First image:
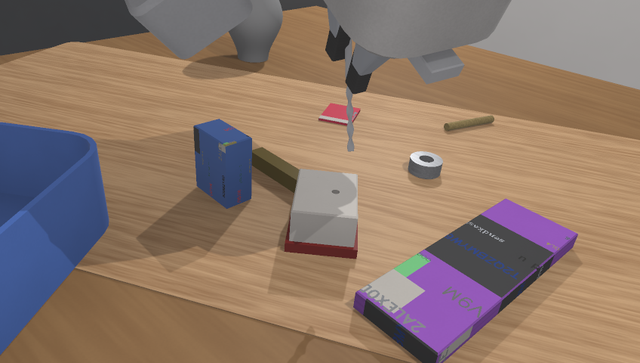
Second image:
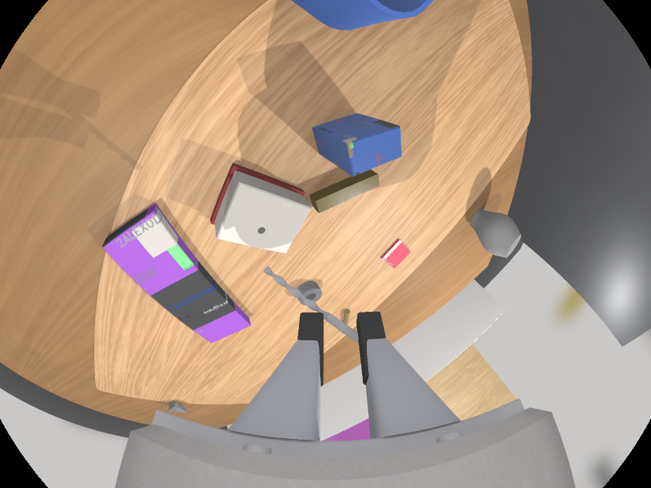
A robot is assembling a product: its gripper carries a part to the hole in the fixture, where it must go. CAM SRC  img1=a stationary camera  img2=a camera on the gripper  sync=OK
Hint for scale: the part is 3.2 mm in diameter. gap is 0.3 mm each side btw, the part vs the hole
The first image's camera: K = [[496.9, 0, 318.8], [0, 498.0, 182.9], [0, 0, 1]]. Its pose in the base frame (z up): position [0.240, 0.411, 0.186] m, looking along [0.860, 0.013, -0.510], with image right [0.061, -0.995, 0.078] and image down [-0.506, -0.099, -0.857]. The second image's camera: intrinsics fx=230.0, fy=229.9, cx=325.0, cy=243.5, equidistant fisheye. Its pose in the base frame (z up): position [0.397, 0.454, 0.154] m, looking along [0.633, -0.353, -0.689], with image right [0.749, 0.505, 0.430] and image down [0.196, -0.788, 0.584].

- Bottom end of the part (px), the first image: [350, 151]
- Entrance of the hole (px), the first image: [335, 191]
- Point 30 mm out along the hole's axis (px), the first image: [342, 134]
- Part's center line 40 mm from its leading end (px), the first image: [348, 61]
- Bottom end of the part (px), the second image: [265, 268]
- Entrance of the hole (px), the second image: [261, 230]
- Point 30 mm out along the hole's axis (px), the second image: [279, 272]
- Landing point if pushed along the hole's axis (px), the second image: [254, 237]
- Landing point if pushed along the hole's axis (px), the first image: [345, 194]
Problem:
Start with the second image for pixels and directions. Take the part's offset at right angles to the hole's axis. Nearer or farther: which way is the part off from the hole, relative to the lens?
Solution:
Farther
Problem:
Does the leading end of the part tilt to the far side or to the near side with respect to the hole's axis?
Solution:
Near side
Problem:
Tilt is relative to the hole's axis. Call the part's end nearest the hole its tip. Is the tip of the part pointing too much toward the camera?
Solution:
Yes
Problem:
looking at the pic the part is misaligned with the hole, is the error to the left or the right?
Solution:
to the left
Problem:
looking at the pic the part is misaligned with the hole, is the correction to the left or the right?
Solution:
to the right
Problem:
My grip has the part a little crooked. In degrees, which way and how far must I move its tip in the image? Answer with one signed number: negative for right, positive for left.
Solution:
-26.1°
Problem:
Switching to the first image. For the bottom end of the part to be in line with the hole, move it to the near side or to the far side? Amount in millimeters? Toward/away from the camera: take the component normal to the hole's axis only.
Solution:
Far side, 2 mm
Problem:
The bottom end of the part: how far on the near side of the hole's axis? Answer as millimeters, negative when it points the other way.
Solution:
2
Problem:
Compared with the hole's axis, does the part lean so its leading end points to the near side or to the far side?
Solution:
Near side
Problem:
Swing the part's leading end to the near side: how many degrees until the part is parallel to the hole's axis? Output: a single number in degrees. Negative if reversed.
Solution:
-28.2
